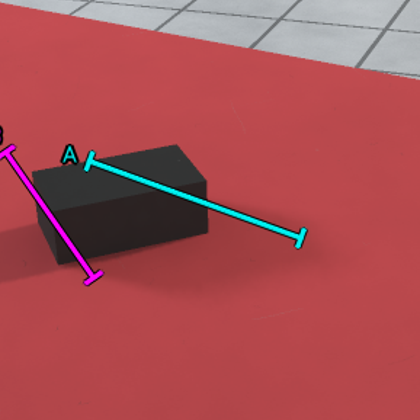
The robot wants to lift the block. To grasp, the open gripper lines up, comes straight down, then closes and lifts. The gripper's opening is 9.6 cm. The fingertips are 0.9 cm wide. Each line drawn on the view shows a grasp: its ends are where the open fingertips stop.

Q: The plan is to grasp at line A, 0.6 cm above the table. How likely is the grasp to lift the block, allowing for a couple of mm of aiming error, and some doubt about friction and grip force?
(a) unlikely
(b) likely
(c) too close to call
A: a
